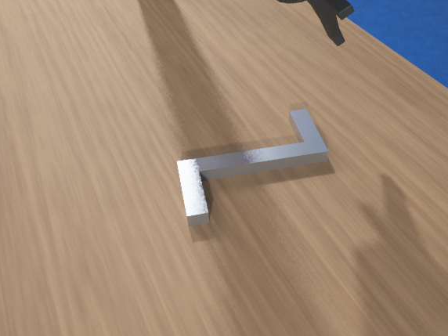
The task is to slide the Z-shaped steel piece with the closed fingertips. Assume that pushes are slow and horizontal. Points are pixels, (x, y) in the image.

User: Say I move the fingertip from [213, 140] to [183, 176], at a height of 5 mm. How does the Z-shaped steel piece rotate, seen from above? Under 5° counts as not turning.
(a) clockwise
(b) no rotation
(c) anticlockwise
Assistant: c
